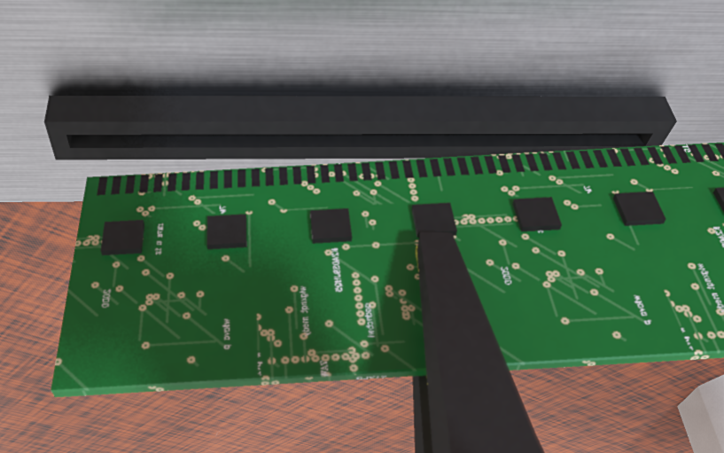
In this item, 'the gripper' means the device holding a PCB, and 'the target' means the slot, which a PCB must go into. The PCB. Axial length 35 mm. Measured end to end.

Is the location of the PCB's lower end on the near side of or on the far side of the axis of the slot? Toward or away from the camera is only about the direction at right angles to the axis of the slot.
near side
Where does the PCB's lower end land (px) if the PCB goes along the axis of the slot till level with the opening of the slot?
(409, 89)
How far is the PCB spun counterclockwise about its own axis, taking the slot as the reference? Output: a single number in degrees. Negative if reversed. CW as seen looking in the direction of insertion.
+4
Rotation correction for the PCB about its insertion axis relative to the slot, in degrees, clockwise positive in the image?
+4
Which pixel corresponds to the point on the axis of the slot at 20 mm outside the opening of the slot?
(380, 234)
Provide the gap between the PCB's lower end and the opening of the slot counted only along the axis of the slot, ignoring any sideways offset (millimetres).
15
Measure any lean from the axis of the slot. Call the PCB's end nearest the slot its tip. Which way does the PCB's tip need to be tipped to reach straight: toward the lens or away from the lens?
Toward the lens, by 4°.
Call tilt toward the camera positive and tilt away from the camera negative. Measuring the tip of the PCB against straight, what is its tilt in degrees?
-4°
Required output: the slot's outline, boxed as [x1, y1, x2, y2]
[73, 133, 646, 148]
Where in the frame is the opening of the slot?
(367, 140)
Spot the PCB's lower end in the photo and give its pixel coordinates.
(424, 161)
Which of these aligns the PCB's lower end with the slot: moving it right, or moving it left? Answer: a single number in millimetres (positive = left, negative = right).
+8
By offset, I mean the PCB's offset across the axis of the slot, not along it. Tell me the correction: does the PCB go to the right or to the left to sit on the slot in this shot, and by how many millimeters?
To the left, 8 millimeters
